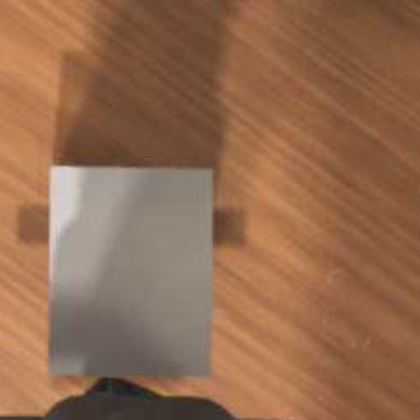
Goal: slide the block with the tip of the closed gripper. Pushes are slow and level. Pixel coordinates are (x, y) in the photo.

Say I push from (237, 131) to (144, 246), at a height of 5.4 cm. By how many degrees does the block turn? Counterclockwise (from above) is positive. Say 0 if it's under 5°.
0
